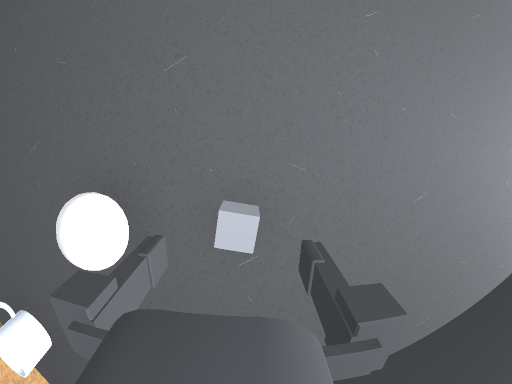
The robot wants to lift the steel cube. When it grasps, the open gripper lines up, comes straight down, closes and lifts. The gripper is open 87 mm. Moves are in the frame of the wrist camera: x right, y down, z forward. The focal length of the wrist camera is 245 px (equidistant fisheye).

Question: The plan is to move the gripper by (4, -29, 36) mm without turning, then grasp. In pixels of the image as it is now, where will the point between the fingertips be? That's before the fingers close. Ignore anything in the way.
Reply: (241, 206)

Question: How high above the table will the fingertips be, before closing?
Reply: 11 mm

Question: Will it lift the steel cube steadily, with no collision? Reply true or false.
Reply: true

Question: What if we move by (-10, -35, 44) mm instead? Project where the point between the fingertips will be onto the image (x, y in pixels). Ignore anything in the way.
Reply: (225, 197)

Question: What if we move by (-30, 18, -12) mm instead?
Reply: (182, 285)

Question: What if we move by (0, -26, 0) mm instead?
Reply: (231, 214)

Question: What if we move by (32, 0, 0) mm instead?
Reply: (282, 255)

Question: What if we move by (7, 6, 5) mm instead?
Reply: (243, 262)

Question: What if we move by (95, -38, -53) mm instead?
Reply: (423, 195)
